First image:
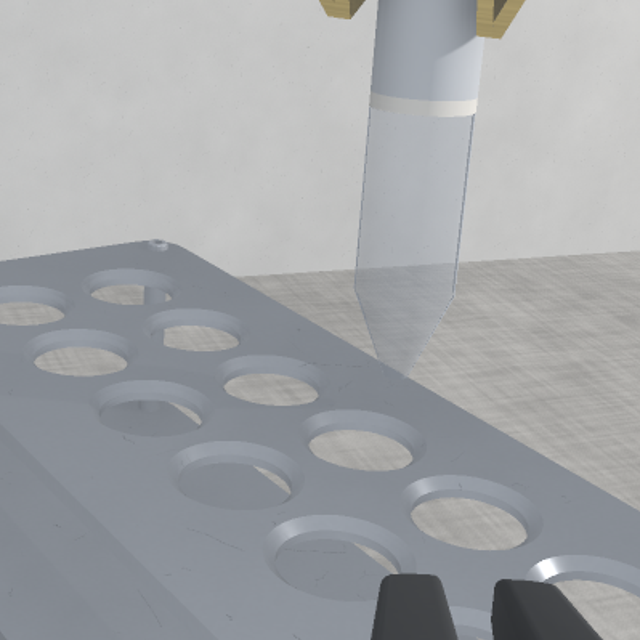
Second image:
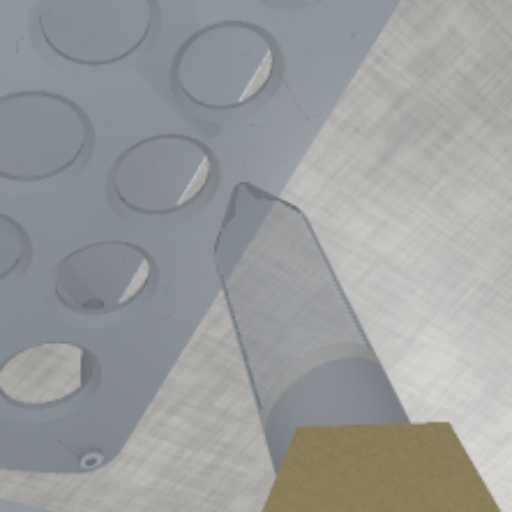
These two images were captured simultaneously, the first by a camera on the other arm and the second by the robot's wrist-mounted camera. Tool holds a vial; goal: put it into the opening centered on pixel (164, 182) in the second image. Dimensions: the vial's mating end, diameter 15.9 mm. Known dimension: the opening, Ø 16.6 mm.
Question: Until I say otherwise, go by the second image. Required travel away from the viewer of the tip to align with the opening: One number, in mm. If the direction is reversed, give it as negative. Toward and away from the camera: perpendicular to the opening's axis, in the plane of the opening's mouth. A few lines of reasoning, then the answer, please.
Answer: The second image: tip at (242, 191), opening at (164, 182)
The first image: tip at (395, 374), opening at (362, 438)
Let g be the gap along the axis, d the offset away from the second image's camera, and s the offset to the right in the second image
s ≈ 13.0 mm
In the second image it looks 4.3 mm out along the axis: 0.61 g + 0.79 d - 0.06 s = 4.3
In the first image it looks 11.0 mm out along the axis: 0.89 g - 0.08 d + 0.45 s = 11.0
Solving: g = 6.0 mm, d = 1.8 mm
Final answer: -1.8

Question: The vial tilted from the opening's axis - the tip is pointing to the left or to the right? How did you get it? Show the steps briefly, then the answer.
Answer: Tip at (242, 191)
30 mm back along its center line: (292, 317)
If it were straight, that would be at (280, 328)
The difference has a component of 13.5 px to the right
At about 7.31 px/mm, that's 13.5 / 7.31 = 1.8 mm
Its back end leans asin(1.8 / 30) = 3° that way, so its tip points to the left
Final answer: left

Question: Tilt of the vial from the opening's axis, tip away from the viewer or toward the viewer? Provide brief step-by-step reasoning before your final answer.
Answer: If it were straight, the vial would be seen about 40° from end-on
It's seen about 38° from end-on
Its back end leans 40 - 38 = 2° toward the viewer, so its tip points away from the viewer
Final answer: away
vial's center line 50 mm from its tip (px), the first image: (426, 61)
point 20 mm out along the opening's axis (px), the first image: (377, 320)
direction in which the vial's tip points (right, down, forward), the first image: [-0.05, 0.94, 0.33]
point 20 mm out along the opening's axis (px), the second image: (174, 263)
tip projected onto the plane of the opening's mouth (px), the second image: (236, 171)
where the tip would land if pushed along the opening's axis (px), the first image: (390, 407)

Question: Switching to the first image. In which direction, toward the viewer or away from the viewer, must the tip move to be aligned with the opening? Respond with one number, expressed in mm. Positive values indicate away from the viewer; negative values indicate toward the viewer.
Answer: -12.5

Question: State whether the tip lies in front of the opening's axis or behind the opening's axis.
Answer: behind
